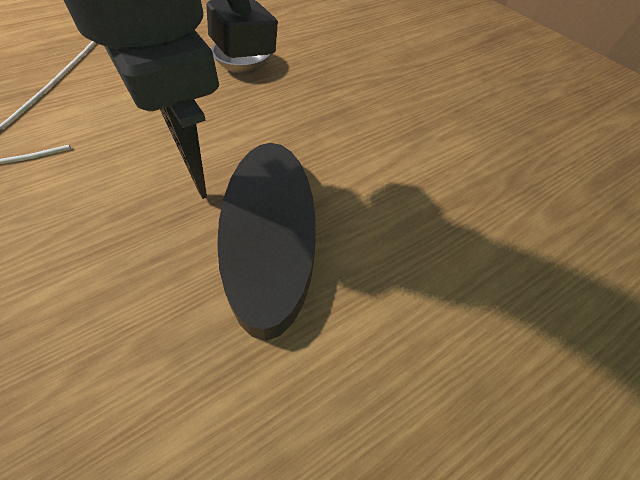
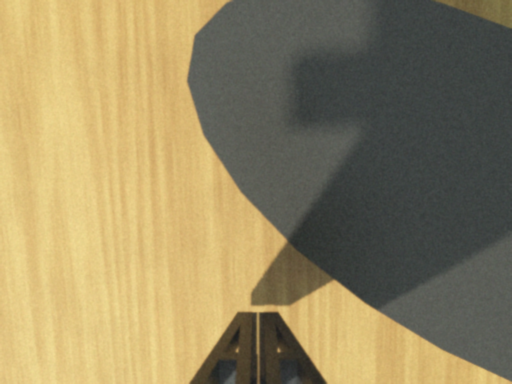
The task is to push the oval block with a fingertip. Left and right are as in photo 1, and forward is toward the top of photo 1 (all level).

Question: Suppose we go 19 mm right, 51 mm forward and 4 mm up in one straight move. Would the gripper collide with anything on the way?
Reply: No.
